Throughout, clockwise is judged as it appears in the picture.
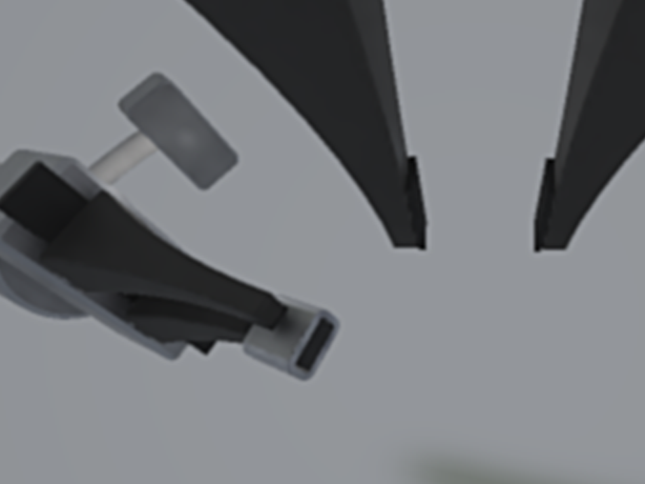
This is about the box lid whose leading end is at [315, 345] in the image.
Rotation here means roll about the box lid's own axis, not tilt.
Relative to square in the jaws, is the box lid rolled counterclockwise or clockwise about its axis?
counterclockwise
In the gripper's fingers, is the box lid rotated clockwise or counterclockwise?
counterclockwise
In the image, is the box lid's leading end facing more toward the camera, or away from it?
toward
